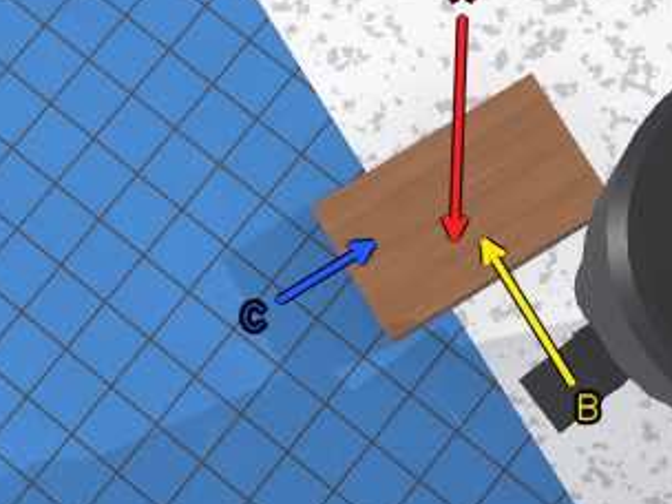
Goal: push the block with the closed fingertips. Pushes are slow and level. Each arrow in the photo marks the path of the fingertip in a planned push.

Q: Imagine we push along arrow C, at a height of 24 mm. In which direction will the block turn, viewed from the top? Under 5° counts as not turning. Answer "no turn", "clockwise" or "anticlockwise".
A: no turn
